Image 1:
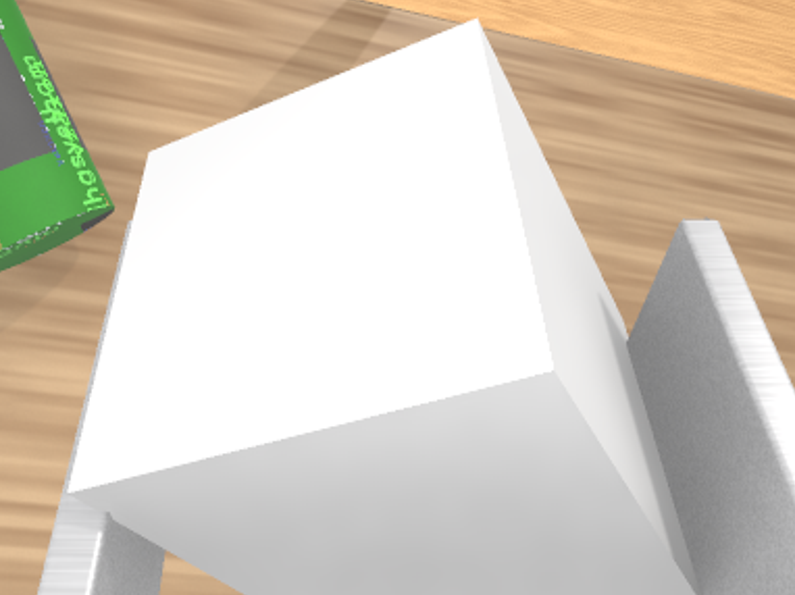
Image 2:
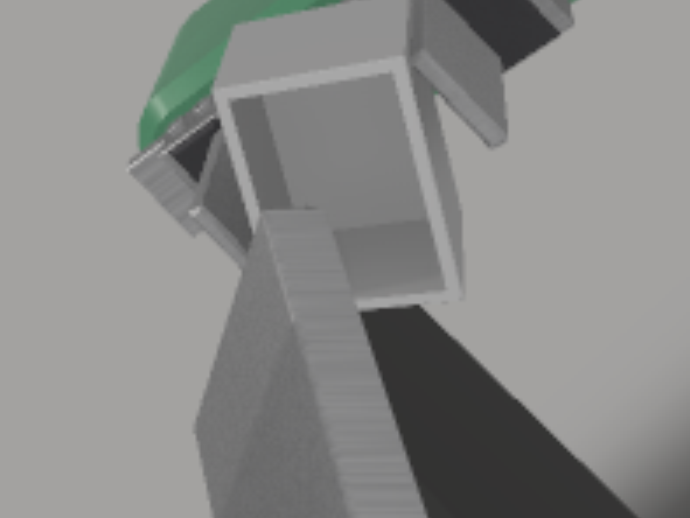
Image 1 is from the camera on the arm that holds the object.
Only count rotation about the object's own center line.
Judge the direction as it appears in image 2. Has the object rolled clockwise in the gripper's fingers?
yes
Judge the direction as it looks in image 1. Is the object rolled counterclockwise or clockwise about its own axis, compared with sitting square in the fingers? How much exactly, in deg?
28° counterclockwise
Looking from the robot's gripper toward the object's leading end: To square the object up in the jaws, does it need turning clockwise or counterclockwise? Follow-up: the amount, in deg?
28° clockwise
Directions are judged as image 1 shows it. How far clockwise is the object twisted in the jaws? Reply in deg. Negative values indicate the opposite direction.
-28
